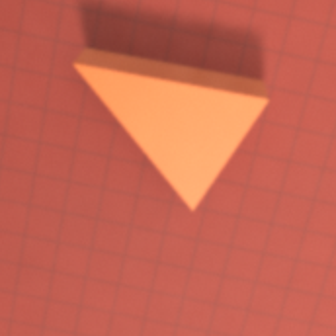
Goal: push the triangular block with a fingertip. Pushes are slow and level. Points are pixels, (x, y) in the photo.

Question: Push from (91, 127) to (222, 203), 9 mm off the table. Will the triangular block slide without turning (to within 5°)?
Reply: No
